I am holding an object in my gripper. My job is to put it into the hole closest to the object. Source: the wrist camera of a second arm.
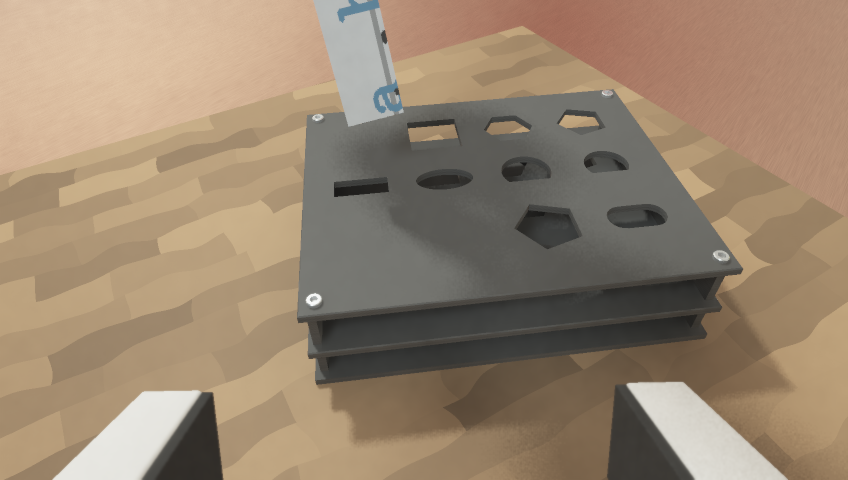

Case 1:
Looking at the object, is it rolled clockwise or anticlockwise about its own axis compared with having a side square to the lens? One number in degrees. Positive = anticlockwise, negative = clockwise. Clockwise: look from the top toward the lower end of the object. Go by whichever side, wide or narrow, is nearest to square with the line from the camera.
+3
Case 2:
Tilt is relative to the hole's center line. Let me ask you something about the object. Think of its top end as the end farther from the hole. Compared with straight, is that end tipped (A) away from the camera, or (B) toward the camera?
A
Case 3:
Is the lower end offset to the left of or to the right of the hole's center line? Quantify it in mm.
Right, 8.2 mm
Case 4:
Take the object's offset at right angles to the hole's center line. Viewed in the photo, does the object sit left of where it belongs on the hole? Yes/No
No
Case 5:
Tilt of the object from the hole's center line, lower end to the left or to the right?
Right
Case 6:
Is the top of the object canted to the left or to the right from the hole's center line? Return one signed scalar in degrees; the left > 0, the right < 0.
+8
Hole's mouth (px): (361, 186)
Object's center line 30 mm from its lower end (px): (353, 31)
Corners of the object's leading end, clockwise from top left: (347, 121), (400, 107), (403, 112), (348, 127)
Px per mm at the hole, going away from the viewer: 1.6
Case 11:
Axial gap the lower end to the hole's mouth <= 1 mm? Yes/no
No
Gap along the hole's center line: 31.5 mm
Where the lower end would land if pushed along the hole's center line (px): (381, 185)
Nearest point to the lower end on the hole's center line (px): (352, 118)
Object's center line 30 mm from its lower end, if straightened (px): (367, 36)
